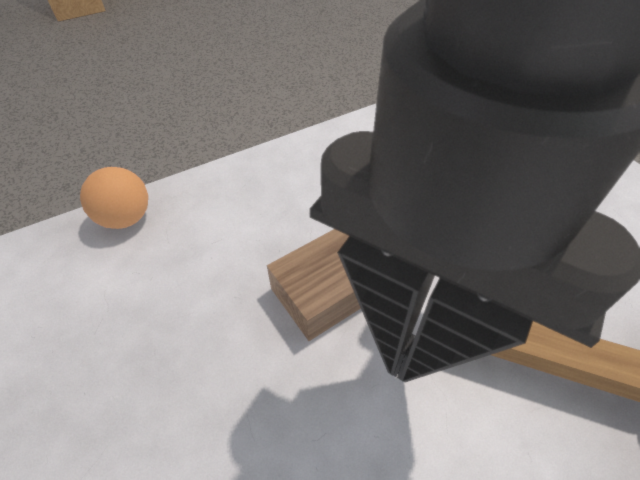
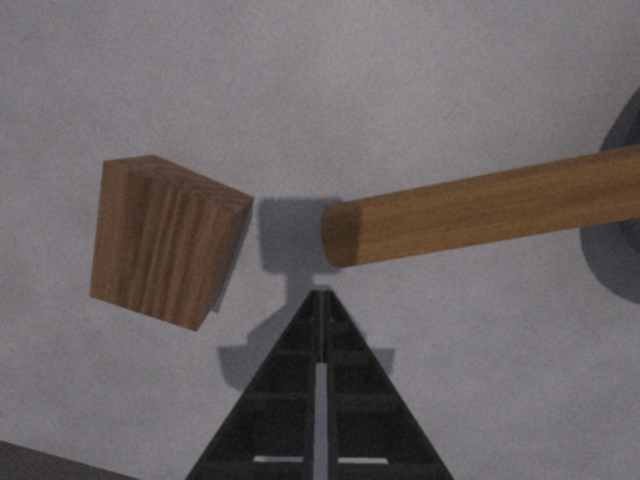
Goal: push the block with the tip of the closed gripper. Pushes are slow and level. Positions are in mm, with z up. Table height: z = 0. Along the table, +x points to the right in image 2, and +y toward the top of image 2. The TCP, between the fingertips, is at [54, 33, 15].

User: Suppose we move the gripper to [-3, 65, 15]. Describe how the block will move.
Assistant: It slides, and turns counterclockwise by about 25° (seen from above).

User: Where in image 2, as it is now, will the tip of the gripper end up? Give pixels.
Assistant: [191, 239]

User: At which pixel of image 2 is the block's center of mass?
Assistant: [175, 244]

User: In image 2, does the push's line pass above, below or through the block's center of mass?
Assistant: Above it
